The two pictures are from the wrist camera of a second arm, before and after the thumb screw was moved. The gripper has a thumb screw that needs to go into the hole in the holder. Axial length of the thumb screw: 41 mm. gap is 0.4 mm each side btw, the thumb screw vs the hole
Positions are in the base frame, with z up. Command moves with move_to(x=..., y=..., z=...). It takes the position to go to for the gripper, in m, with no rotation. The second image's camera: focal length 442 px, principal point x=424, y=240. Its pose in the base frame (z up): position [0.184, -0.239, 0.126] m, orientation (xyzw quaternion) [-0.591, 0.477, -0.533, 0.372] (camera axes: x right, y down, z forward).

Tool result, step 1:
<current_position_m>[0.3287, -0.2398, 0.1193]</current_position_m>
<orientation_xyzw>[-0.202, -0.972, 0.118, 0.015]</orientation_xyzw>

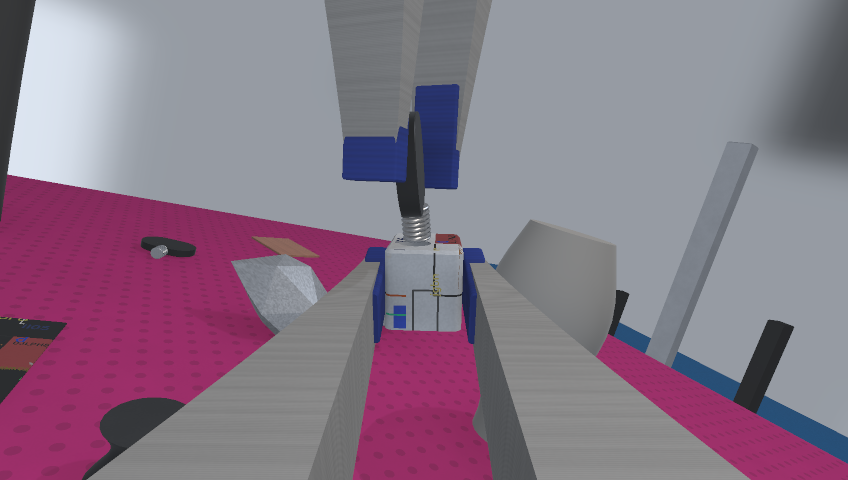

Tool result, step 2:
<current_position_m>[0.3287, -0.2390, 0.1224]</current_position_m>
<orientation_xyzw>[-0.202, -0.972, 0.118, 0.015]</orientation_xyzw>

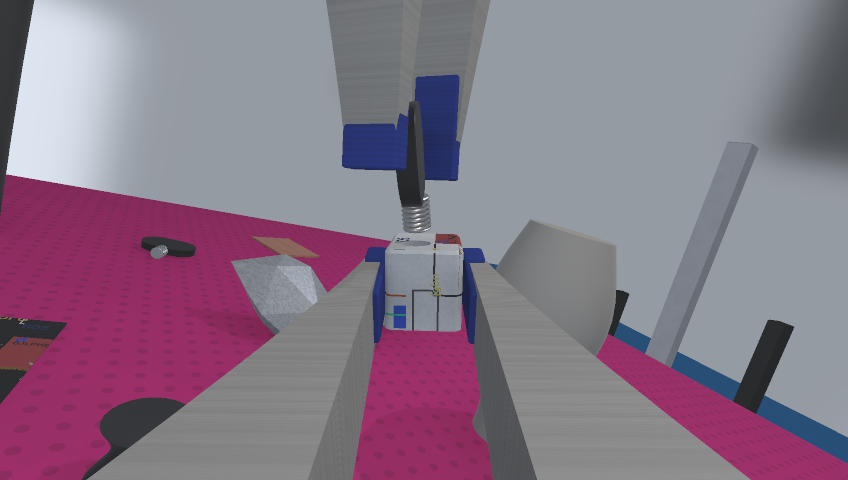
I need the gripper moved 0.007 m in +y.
move_to(x=0.3287, y=-0.2320, z=0.1224)
